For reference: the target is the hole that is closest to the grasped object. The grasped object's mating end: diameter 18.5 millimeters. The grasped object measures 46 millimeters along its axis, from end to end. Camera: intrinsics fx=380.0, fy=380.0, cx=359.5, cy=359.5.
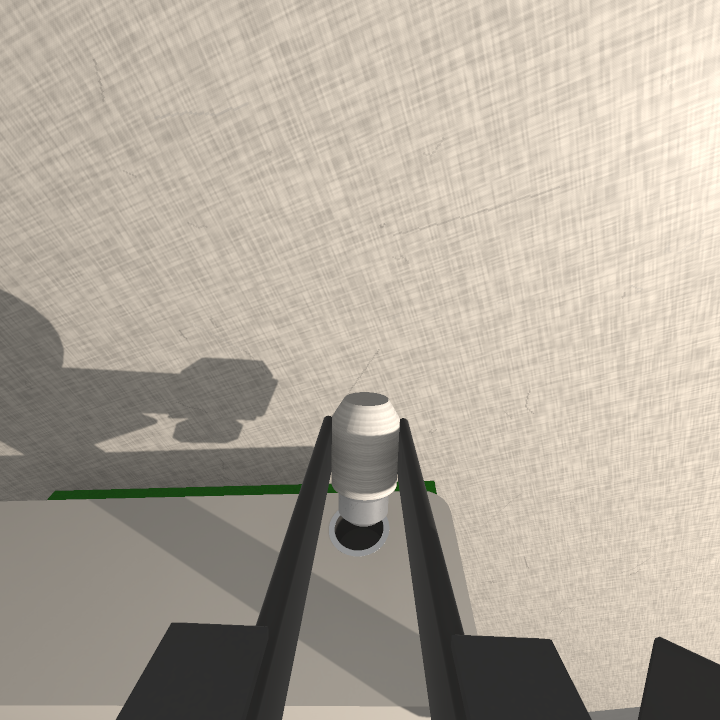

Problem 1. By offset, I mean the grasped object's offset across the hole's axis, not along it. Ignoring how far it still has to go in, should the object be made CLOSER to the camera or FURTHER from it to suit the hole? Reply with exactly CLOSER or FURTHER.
FURTHER
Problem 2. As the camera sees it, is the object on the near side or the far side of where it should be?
the near side
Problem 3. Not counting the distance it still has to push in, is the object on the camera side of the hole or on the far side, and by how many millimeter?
On the camera side, 1.5 mm.
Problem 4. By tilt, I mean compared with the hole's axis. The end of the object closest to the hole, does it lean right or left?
It leans left.
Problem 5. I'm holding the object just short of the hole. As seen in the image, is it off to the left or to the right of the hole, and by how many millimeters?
To the right, 1.9 mm
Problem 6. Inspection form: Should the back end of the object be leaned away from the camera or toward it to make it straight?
The back end should be leaned 18° toward the camera.
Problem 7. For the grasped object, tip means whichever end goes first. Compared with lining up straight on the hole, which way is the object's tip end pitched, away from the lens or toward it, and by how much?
Toward the lens, 18°
